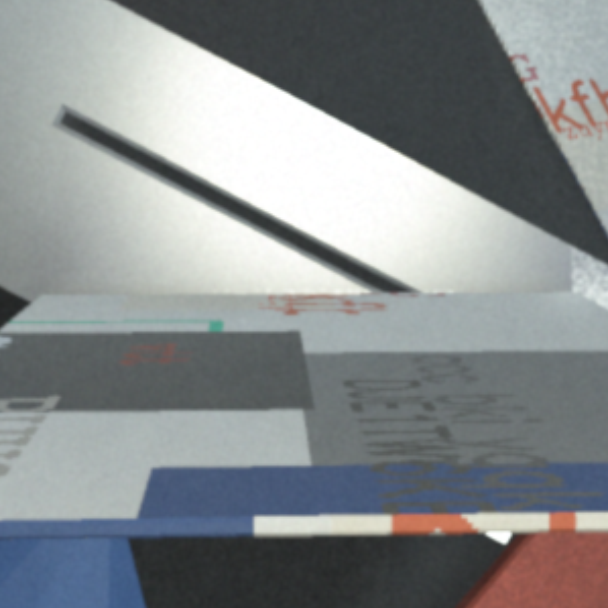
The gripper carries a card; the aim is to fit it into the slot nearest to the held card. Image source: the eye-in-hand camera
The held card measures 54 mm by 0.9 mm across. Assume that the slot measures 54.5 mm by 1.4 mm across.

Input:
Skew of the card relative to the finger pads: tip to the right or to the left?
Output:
left

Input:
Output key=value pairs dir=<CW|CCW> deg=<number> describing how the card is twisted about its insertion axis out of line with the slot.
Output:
dir=CCW deg=28

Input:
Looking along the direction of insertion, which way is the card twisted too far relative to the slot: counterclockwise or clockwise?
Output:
counterclockwise

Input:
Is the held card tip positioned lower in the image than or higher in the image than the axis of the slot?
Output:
lower

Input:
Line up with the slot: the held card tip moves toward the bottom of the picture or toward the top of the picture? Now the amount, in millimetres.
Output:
up, 5.4 mm

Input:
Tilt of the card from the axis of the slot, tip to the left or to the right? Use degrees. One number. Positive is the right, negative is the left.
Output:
-2

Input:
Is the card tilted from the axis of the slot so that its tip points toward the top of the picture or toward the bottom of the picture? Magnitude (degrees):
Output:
up, 1°

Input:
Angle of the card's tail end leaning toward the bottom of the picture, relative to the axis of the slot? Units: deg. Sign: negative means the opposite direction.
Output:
1

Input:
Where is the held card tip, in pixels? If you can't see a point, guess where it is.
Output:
(311, 297)

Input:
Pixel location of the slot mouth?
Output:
(303, 243)

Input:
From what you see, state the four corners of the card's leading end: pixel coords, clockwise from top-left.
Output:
(56, 294), (563, 292), (563, 300), (56, 303)

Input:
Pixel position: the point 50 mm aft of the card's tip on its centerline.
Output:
(336, 385)

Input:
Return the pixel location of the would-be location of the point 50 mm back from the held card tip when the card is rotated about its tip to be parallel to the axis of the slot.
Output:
(311, 369)

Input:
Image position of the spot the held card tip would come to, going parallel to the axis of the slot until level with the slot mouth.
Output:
(311, 295)

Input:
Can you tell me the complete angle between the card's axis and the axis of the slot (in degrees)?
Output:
2°
